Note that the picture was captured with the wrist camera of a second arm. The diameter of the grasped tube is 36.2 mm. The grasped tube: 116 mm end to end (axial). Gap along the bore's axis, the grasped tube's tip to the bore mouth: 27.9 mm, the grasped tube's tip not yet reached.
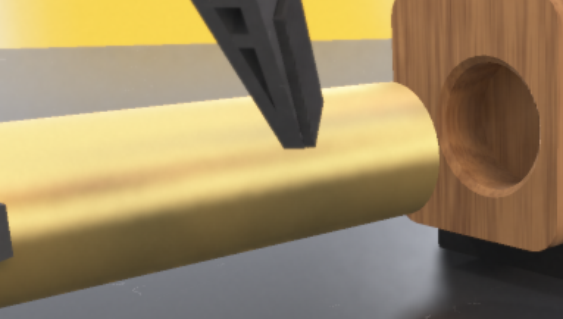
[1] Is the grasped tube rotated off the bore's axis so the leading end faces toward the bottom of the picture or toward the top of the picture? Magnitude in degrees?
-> 1 deg down
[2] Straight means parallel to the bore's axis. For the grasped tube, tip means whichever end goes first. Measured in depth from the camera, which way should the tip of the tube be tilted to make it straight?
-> Away from the camera
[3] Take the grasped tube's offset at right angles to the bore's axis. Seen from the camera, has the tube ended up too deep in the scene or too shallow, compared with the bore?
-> Too deep
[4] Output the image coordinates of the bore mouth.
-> [486, 127]
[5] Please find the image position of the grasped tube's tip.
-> [395, 148]
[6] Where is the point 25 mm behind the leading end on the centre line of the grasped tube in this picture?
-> [317, 161]
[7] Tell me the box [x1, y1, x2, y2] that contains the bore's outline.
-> [441, 62, 535, 190]
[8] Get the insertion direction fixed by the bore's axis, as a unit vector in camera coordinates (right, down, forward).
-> [0.66, -0.19, 0.73]
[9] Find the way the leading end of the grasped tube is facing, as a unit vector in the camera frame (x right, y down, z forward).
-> [0.70, -0.18, 0.69]
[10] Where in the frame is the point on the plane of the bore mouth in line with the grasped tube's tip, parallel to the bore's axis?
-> [467, 135]
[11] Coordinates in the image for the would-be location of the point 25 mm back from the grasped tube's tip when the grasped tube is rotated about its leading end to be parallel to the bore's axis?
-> [320, 162]
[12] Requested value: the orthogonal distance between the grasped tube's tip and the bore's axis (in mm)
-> 8.5
